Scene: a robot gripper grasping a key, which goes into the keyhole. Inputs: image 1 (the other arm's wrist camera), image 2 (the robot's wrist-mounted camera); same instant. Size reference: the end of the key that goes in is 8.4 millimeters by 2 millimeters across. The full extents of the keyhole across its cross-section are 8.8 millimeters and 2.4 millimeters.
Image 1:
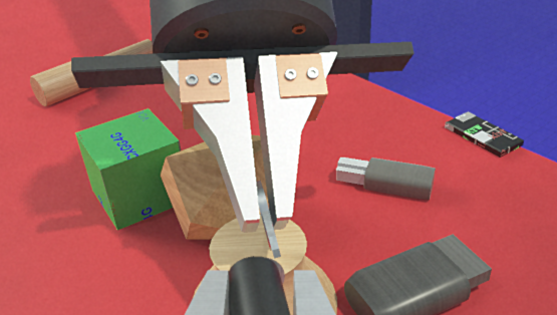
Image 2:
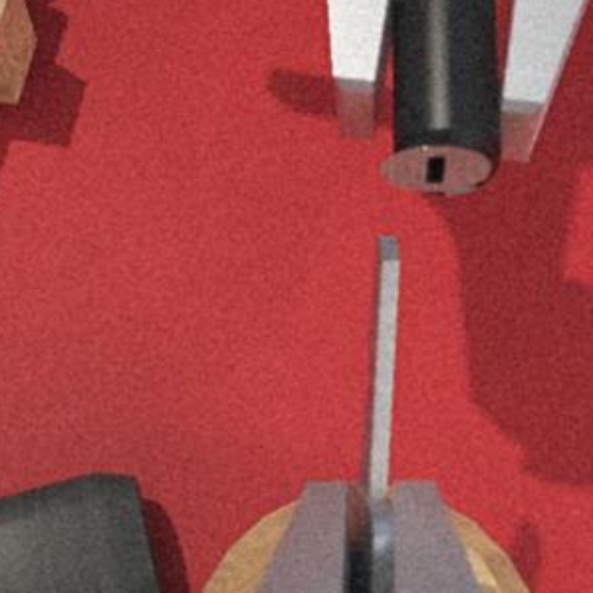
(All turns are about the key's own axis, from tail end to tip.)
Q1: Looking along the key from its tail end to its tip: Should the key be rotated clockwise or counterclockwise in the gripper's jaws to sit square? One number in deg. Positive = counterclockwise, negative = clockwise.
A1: 11.3
